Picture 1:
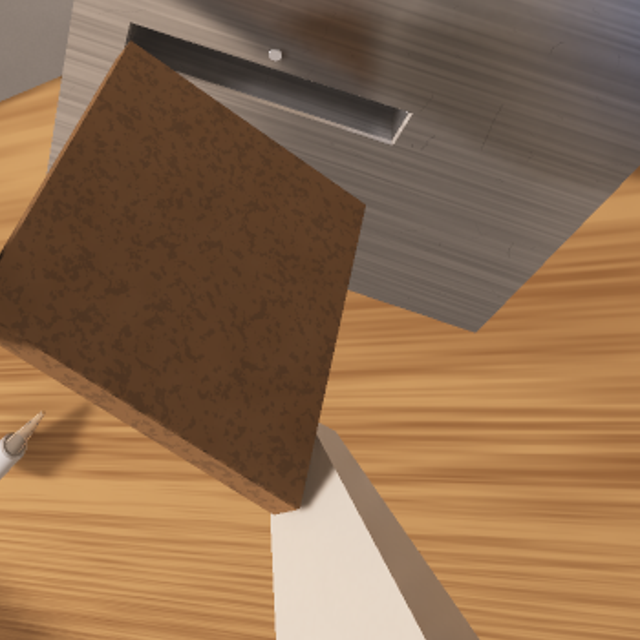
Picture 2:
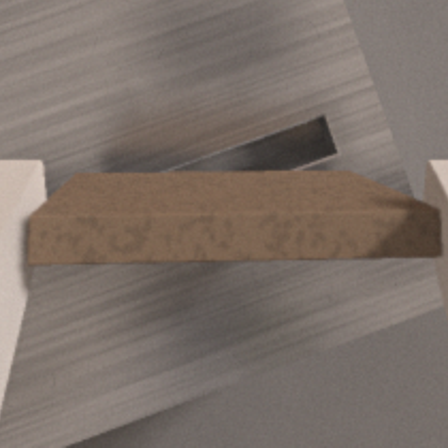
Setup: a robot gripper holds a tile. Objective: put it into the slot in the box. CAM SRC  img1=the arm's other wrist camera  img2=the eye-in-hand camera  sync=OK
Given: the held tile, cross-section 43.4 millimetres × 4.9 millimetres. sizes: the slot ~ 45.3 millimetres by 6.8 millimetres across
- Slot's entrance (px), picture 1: (262, 84)
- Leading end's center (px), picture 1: (242, 131)
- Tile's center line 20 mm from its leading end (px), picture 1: (203, 232)
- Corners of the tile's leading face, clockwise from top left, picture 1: (131, 39), (366, 203), (345, 216), (116, 58)
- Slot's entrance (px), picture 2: (208, 178)
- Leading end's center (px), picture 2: (214, 187)
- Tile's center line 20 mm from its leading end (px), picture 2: (222, 203)
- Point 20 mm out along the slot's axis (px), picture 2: (206, 202)
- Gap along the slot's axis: 11.6 mm
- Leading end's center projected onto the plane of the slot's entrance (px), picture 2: (214, 175)
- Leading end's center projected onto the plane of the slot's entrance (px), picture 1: (254, 82)
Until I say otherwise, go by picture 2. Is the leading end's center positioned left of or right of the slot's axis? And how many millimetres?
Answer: 1.1 mm right
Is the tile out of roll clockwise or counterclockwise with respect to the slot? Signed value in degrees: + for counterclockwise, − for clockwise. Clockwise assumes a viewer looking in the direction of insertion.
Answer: -19.1
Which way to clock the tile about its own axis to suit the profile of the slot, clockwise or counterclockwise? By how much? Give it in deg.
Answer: 19.1 deg counterclockwise
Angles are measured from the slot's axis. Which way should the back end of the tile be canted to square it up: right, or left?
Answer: It should be canted left.
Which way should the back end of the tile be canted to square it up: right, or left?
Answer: It should be canted left.
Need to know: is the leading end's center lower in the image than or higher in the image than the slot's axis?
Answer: Higher
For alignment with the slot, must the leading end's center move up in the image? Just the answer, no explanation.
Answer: No
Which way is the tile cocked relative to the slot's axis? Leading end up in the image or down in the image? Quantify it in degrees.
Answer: 4.0 deg down
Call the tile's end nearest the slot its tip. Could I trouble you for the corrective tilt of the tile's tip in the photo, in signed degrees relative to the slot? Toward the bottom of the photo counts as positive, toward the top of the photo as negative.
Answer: -4.0°
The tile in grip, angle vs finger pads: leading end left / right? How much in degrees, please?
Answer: 4.5 deg left
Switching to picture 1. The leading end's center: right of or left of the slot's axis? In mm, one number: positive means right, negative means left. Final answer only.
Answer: -1.3
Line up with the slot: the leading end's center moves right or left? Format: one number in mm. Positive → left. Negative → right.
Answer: -1.3
